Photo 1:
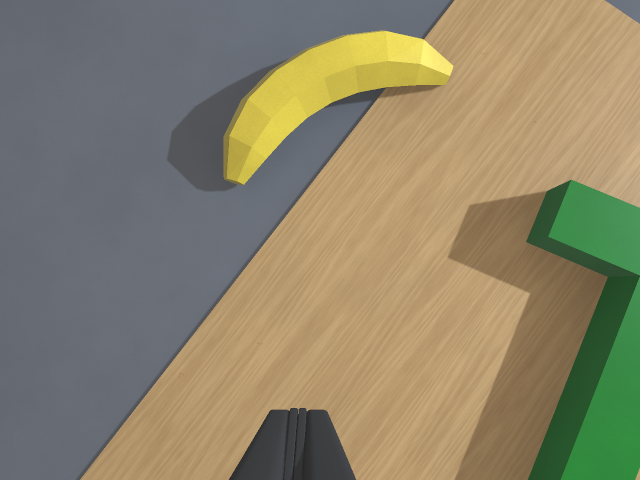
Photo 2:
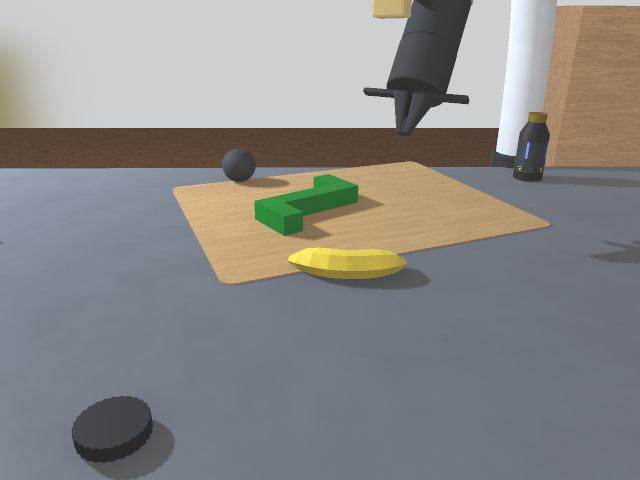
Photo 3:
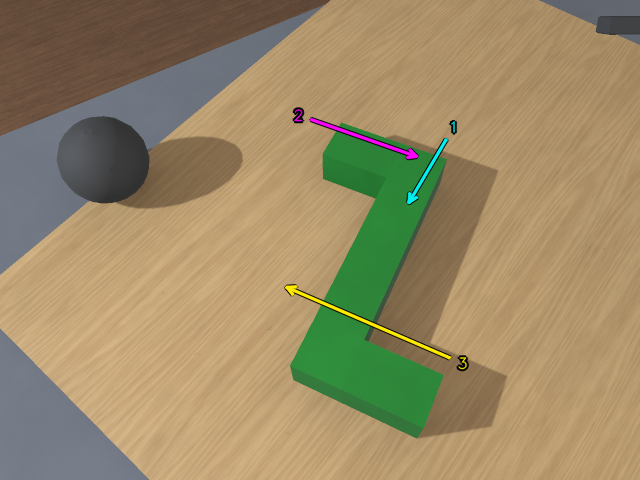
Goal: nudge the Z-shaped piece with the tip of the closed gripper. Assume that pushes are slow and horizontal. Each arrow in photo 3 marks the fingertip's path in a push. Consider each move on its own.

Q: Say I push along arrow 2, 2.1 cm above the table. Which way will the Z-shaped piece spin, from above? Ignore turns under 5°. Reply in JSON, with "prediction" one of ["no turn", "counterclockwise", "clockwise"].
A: {"prediction": "clockwise"}

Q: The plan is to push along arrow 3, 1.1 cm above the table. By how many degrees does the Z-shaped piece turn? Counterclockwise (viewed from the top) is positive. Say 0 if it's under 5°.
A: -41
